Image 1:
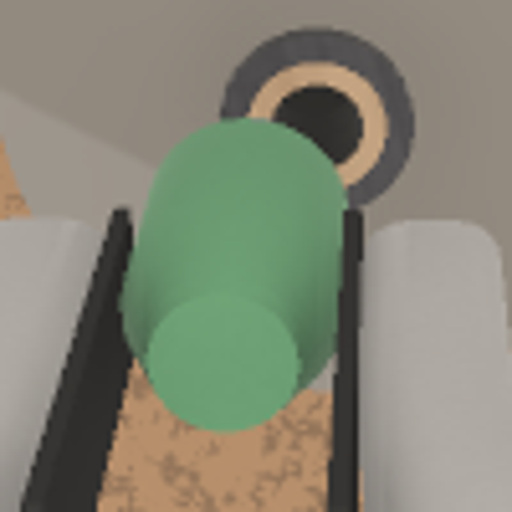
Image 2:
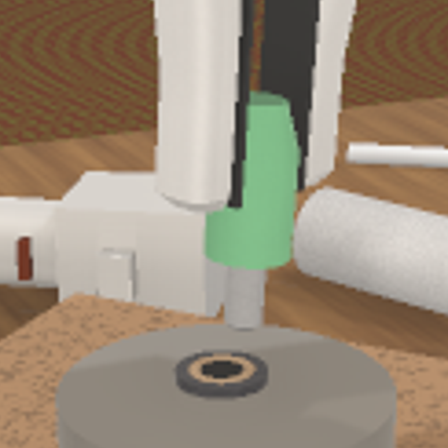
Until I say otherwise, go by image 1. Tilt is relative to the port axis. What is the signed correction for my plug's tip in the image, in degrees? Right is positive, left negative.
-3°
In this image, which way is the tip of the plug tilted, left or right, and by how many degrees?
Right, 3 degrees
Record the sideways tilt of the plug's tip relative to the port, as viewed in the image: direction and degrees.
Right, 3°
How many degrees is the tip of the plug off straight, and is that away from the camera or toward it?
2°, away from the camera
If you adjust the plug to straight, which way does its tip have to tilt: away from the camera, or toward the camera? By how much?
Toward the camera, 2 degrees
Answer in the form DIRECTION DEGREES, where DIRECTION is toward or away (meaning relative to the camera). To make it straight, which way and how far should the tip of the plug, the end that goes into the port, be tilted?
toward 2
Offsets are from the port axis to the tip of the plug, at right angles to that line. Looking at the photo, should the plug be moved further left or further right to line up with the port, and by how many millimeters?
Further right, 3.9 mm
